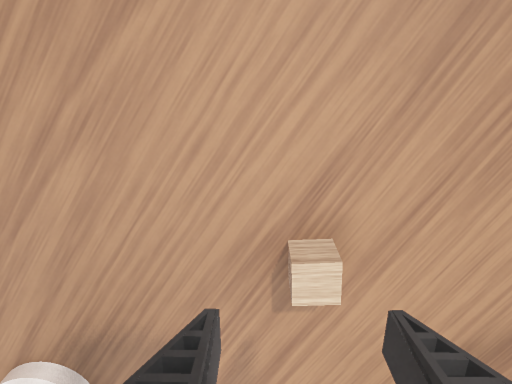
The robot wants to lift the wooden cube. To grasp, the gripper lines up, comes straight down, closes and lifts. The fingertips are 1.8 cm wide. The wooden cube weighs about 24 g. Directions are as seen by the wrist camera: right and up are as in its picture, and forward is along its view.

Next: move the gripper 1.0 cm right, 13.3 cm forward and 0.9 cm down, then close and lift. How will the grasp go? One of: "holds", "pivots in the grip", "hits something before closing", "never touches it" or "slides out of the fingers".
hits something before closing

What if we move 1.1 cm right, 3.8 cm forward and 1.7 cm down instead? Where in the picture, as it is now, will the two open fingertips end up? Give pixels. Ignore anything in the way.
(253, 332) and (376, 333)

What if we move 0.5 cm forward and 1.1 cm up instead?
(222, 292) and (378, 294)

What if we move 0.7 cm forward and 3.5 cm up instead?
(222, 225) and (376, 225)

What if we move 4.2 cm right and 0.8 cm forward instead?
(337, 320) and (491, 322)

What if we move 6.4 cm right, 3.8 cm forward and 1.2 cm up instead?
(369, 268) and (493, 269)
